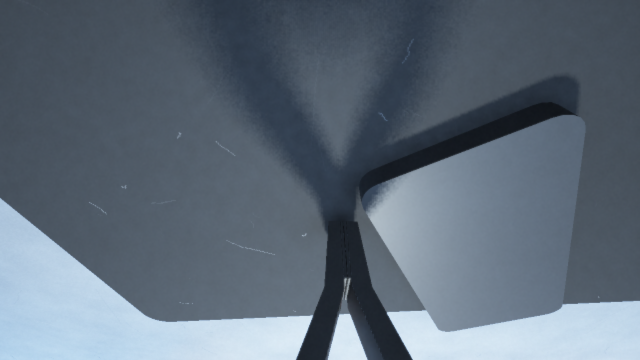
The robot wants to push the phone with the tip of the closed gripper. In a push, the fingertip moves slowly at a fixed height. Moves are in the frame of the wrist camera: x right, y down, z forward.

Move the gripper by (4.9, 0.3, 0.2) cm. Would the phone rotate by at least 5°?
Yes

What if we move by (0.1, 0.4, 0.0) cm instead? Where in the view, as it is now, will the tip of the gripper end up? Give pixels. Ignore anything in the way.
(343, 243)

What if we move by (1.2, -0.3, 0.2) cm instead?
(369, 225)
